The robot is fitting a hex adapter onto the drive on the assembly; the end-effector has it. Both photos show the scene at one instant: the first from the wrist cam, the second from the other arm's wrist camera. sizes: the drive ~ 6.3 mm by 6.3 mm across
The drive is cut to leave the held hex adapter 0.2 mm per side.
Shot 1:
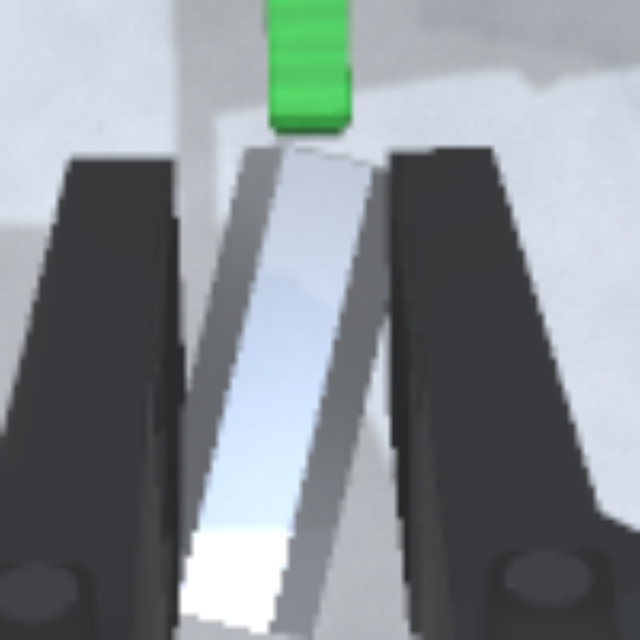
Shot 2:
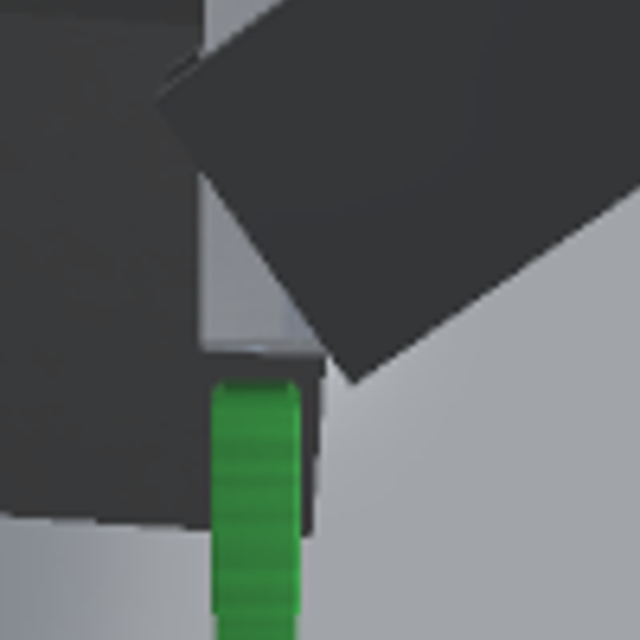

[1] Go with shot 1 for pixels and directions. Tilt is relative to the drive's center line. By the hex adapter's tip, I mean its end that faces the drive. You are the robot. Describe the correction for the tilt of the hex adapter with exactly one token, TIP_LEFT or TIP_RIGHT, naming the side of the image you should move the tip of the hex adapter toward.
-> TIP_LEFT
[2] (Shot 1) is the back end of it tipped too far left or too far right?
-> left
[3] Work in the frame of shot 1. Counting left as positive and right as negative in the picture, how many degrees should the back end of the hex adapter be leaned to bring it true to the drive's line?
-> -14°
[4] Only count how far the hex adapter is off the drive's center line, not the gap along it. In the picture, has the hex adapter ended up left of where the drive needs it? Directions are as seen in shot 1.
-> No
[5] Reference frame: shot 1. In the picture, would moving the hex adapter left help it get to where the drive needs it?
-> Yes
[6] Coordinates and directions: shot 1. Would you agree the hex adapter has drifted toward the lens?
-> Yes
